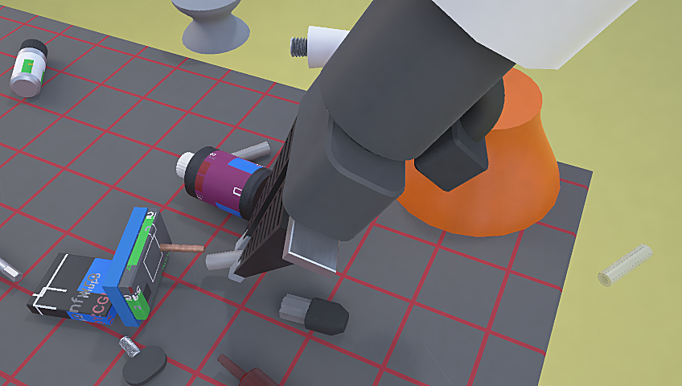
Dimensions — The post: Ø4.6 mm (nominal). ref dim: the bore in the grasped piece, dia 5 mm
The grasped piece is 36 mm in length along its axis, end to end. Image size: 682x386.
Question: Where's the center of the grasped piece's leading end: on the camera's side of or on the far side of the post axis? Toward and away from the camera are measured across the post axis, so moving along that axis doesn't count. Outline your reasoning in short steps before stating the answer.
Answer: Leading end at (208, 262), post at (204, 249)
Gap along the axis ≈ 0.9 mm
Pushed straight on, it lands at (206, 262)
Its miss has a component of 3.3 px away from the camera
Scale that way ≈ 0.53 px/mm
Offset = 3.3 / 0.53 = 6.2 mm
=> far side
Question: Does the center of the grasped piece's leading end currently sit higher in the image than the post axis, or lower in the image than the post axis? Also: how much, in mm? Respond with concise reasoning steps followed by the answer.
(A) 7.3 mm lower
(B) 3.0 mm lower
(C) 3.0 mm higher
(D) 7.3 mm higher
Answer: Leading end at (208, 262), post at (204, 249)
Gap along the axis ≈ 0.9 mm
Pushed straight on, it lands at (206, 262)
Its miss has a component of 13.1 px down in the image
Scale that way ≈ 1.8 px/mm
Offset = 13.1 / 1.8 = 7.3 mm
=> A
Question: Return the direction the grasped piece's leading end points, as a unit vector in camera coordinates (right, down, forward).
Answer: [-0.98, 0.14, 0.13]
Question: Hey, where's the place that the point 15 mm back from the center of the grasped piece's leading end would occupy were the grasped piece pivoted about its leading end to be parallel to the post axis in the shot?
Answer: (234, 263)
